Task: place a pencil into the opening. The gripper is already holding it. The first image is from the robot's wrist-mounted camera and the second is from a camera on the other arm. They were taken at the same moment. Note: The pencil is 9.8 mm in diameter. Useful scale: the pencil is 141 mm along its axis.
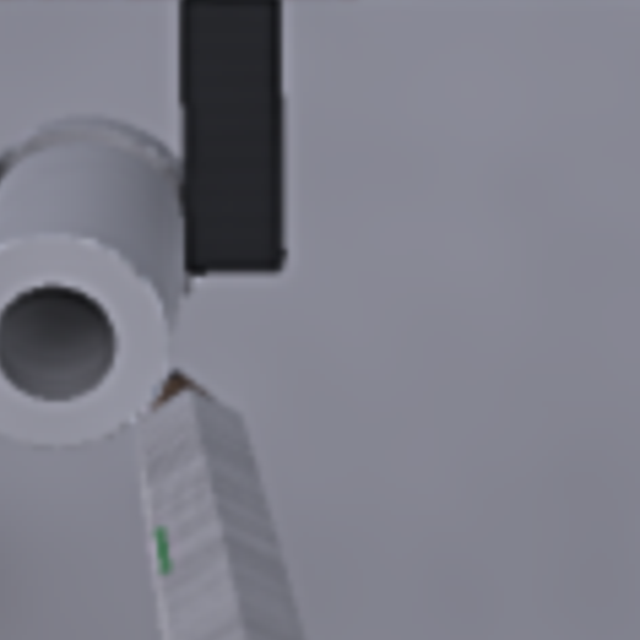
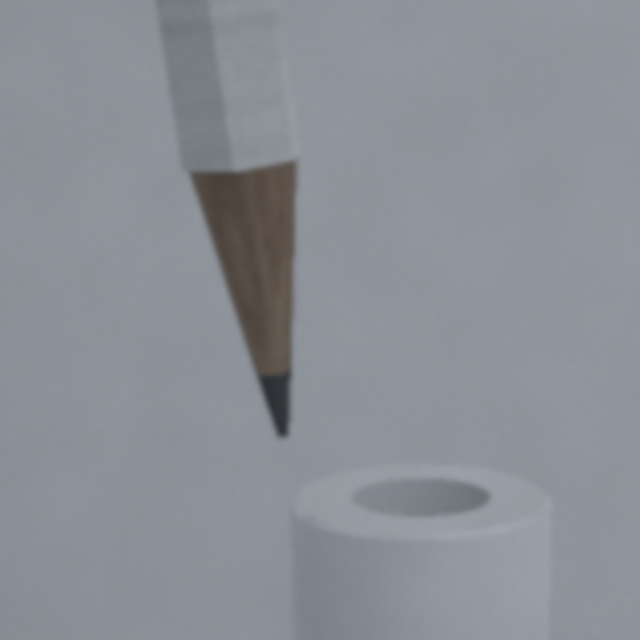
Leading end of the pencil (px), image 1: (175, 375)
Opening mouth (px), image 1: (54, 343)
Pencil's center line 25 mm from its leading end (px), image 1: (192, 454)
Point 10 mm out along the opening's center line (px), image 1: (42, 382)
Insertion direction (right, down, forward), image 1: [-0.07, -0.29, 0.96]
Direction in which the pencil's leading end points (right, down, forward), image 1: [-0.18, -0.20, 0.96]
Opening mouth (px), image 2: (421, 496)
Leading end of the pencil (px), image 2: (283, 436)
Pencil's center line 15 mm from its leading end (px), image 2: (256, 255)
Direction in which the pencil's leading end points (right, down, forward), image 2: [0.10, 0.96, 0.26]
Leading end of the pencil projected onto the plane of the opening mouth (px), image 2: (284, 490)
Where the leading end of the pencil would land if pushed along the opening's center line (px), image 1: (178, 358)
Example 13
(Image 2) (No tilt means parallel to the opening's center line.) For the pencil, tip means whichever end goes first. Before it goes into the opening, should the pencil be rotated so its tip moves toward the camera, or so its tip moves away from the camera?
It should be rotated so its tip moves toward the camera.
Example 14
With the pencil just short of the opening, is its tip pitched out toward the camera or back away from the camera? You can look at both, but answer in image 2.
Back away from the camera
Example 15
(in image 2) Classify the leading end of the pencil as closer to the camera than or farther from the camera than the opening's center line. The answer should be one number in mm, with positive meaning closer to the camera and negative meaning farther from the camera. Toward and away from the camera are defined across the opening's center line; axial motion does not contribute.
-2.4
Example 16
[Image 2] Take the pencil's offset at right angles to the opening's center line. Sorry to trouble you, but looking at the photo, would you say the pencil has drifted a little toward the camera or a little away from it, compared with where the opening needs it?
away
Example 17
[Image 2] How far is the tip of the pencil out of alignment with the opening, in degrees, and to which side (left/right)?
7 degrees, right
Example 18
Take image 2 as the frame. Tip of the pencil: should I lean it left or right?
Left.
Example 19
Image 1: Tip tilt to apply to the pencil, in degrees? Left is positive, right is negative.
-5°
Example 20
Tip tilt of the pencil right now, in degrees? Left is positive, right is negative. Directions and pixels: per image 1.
+5°
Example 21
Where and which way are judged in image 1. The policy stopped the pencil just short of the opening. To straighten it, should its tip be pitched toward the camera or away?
Its tip should be pitched toward the camera.
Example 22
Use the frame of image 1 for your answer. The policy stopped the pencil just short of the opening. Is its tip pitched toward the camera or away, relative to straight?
Its tip is pitched away from the camera.
